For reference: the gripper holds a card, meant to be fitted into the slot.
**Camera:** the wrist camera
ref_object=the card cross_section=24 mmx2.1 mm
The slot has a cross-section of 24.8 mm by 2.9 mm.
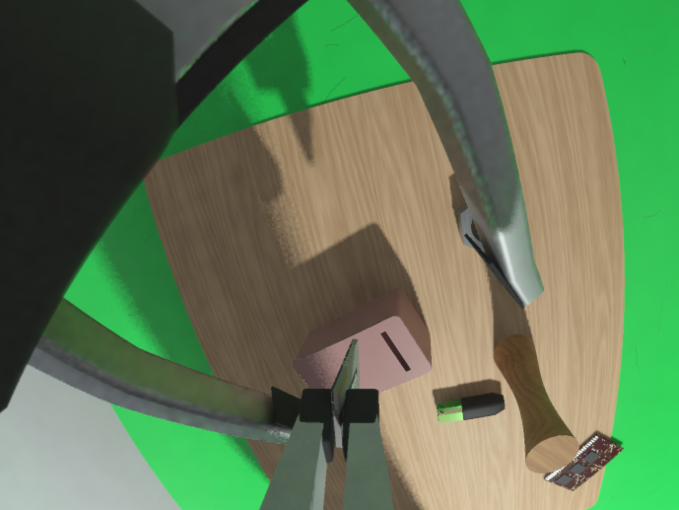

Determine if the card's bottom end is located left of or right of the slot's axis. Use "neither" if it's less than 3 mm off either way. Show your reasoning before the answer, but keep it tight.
Leading end at [356, 366], slot at [396, 352]
Gap along the axis ≈ 37.0 mm
Pushed straight in, it lands at [368, 321]
Its miss has a component of 32.8 px left
Scale that way ≈ 2.14 px/mm
Offset = 32.8 / 2.14 = 15.3 mm
=> left
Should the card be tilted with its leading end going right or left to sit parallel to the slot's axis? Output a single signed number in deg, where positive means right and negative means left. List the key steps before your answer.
Leading end at [356, 366]
30 mm back along its center line: [338, 416]
If it were straight, that would be at [342, 419]
The difference has a component of 4.7 px left
At about 3.24 px/mm, that's 4.7 / 3.24 = 1.5 mm
Its tail end leans asin(1.5 / 30) = 3° that way, so its leading end points right
=> -3
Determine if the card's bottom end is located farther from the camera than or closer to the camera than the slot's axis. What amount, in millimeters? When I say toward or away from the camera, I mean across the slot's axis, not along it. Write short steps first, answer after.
Leading end at [356, 366], slot at [396, 352]
Gap along the axis ≈ 37.0 mm
Pushed straight in, it lands at [368, 321]
Its miss has a component of 26.0 px closer to the camera
Scale that way ≈ 1.83 px/mm
Offset = 26.0 / 1.83 = 14.2 mm
=> closer, 14.2 mm
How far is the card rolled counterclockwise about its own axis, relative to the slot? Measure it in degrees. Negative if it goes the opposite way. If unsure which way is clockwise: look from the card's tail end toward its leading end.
-30
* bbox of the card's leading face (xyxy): [352, 338, 360, 391]
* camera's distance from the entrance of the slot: 18.5 cm
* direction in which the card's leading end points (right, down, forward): [0.18, -0.22, 0.96]
